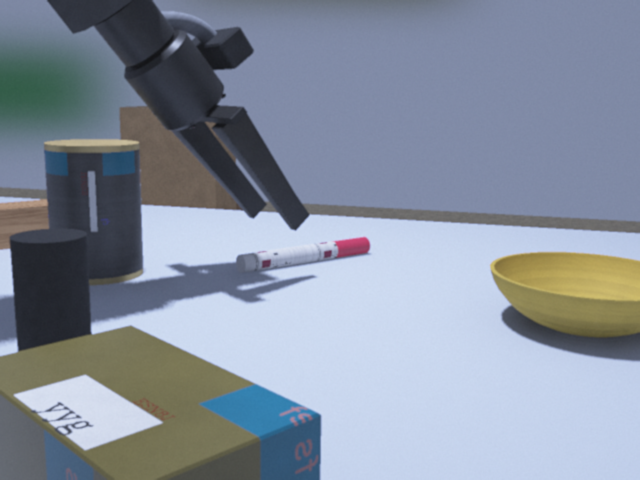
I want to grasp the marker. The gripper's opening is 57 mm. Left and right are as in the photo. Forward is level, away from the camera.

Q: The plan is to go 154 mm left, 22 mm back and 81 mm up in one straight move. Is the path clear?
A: No.
